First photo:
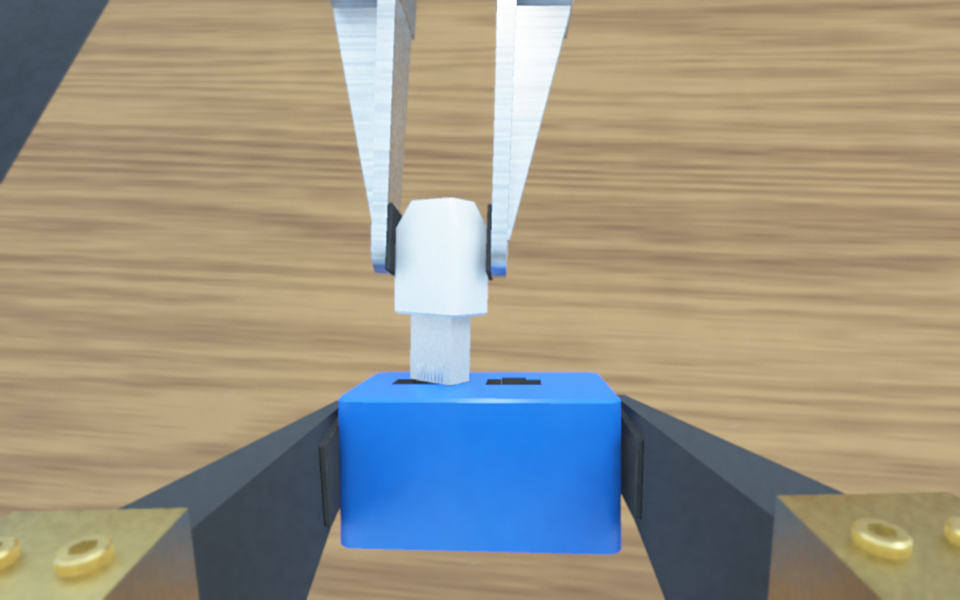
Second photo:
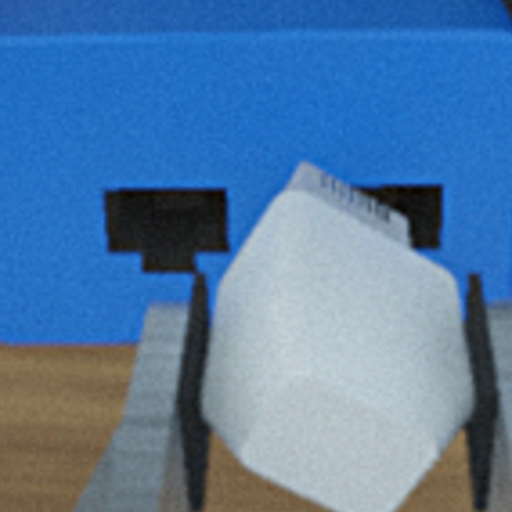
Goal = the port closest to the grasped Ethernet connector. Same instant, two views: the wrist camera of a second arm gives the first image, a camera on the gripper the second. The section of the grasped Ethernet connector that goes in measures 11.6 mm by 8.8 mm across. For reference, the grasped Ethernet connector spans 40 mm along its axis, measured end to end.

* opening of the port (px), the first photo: (421, 381)
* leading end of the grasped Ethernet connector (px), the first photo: (439, 380)
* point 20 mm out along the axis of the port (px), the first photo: (420, 293)
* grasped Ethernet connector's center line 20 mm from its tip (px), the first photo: (441, 291)
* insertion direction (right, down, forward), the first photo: [0.01, 1.00, 0.03]
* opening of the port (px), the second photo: (380, 218)
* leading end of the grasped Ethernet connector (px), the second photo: (337, 215)
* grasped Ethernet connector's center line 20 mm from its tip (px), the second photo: (337, 316)
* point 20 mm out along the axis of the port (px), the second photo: (395, 323)
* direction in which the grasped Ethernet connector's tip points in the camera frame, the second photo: [-0.04, -0.39, 0.92]
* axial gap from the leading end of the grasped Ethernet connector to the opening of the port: 0.4 mm
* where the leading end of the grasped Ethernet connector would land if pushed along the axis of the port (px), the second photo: (337, 214)
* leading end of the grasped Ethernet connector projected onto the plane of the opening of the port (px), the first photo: (439, 382)
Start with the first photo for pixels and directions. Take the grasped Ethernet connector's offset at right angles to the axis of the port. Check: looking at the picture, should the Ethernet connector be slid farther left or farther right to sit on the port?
Farther left
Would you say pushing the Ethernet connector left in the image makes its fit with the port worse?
No
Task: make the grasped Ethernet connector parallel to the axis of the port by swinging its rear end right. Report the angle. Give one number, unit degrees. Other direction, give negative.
-1.6
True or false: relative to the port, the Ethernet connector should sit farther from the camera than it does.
True
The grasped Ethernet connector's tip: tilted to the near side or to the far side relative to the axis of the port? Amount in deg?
1.5 degrees to the far side
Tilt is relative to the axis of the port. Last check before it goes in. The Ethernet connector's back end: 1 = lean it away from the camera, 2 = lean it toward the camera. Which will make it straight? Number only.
1
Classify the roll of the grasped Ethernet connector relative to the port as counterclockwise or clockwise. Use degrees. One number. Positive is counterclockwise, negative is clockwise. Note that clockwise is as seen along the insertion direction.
-31.9
